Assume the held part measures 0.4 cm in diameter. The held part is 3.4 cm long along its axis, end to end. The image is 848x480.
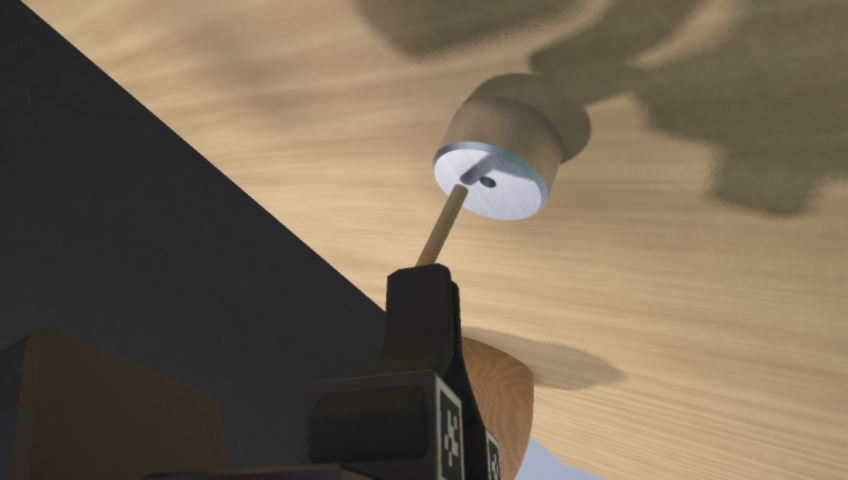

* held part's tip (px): x=461, y=188
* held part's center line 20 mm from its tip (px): x=429, y=255
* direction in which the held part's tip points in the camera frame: [0.42, -0.85, 0.32]
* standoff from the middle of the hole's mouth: 2.1 mm
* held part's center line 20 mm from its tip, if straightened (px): x=432, y=254
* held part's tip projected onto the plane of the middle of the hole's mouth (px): x=464, y=182
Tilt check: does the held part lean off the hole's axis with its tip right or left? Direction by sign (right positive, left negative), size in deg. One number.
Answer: +2
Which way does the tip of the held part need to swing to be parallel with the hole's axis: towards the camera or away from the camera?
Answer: away
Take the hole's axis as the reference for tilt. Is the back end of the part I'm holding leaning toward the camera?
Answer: No.
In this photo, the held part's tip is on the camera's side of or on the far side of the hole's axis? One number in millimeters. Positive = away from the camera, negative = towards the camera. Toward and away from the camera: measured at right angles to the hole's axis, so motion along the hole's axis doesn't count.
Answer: +4.4
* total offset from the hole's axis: 7.0 mm
